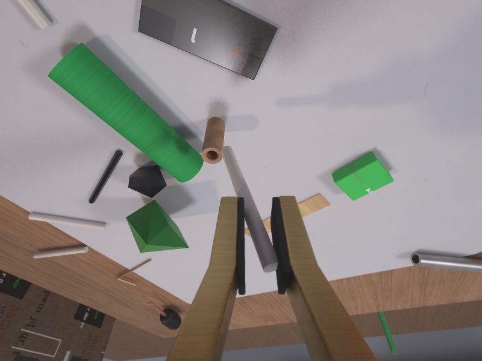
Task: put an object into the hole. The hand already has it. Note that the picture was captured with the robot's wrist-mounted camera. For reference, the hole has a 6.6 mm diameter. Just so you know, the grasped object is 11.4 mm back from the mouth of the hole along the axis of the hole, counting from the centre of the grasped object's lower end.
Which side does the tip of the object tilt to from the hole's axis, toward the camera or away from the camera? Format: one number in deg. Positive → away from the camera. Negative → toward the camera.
3
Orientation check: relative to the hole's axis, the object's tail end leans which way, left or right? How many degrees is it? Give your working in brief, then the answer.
Tip at (226, 150)
50 mm back along its center line: (258, 233)
If it were straight, that would be at (220, 239)
The difference has a component of 37.2 px right
At about 2.81 px/mm, that's 37.2 / 2.81 = 13.2 mm
Its tail end leans asin(13.2 / 50) = 15° that way, so its tip points left
Answer: Right, 15°
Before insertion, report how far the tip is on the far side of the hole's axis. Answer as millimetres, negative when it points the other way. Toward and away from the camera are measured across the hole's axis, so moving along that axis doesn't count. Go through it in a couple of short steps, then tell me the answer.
Tip at (226, 150), hole at (211, 155)
Gap along the axis ≈ 11.4 mm
Pushed straight in, it lands at (227, 137)
Its miss has a component of 20.5 px toward the camera
Scale that way ≈ 1.47 px/mm
Offset = 20.5 / 1.47 = 13.9 mm
Answer: -13.9
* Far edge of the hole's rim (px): (211, 160)
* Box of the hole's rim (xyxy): [206, 151, 217, 160]
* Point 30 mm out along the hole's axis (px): (206, 196)
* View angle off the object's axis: 39°
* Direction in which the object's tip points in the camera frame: [-0.27, -0.67, 0.69]
